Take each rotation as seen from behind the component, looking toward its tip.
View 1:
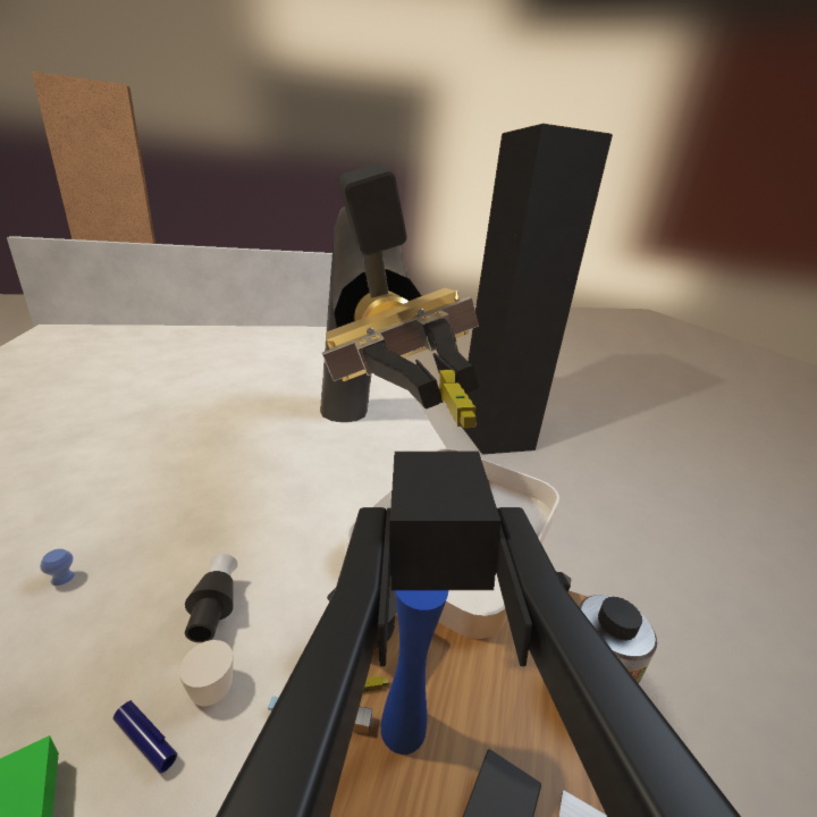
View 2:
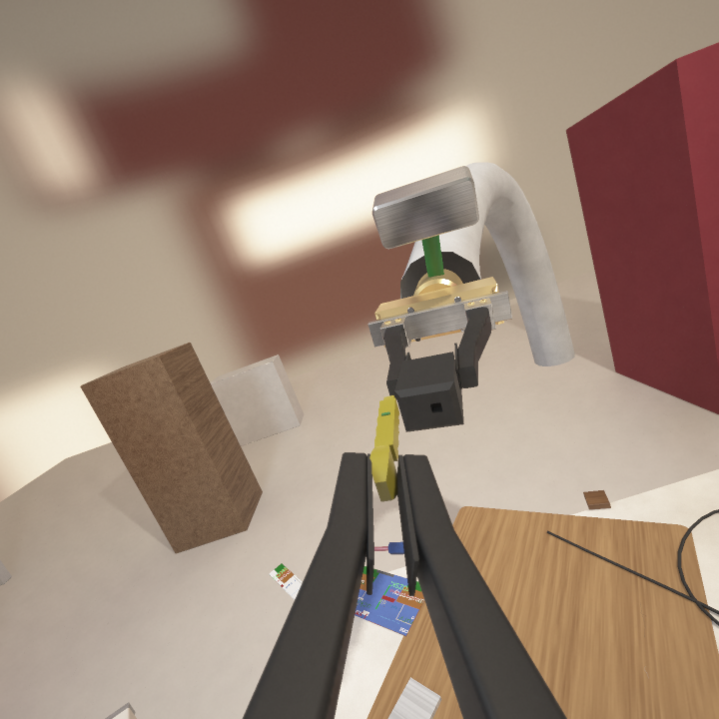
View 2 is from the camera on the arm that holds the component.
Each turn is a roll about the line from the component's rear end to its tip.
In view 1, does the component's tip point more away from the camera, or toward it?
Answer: toward

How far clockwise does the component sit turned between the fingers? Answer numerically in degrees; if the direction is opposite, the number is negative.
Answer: -17.6
